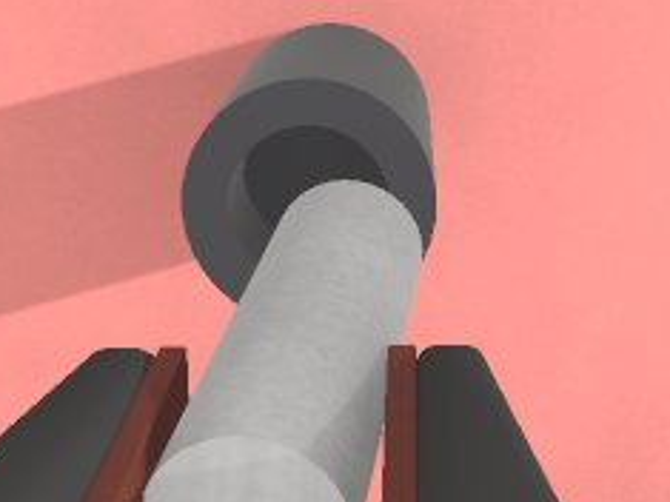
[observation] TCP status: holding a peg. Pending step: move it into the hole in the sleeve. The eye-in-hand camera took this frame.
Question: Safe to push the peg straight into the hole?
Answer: No. Swing the peg's back end 5° right and 6° up in the image, pivoting on its tip. Move the peg 5 mm left. Then push it straight in.
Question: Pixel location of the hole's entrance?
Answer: (309, 204)
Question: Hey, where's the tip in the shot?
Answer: (348, 250)
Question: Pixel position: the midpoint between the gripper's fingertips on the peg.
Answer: (288, 380)
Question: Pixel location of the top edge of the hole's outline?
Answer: (307, 125)
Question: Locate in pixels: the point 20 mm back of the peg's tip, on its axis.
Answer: (317, 335)
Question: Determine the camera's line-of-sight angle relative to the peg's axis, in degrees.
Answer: 22
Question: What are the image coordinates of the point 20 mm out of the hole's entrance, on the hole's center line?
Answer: (296, 251)
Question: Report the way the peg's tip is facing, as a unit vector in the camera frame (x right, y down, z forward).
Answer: [0.09, -0.33, 0.94]
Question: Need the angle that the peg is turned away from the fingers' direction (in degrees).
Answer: 8
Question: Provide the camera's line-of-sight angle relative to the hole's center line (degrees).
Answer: 14
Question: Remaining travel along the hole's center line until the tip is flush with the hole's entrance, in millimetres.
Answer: Can't tell exactly when looking along the axis: probably 9 to 28 mm. A side view would help.
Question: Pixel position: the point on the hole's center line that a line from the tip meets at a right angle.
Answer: (294, 260)
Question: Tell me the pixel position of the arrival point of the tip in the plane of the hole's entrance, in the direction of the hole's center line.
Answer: (356, 196)
